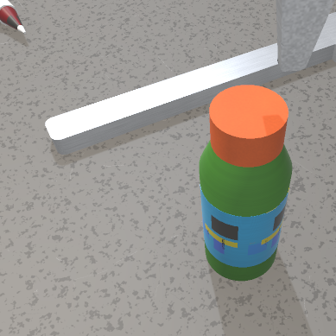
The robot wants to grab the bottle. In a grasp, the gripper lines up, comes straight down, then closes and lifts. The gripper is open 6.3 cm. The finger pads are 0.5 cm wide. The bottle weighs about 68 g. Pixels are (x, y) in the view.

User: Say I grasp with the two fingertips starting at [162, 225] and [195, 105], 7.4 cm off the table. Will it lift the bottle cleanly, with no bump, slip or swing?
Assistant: No
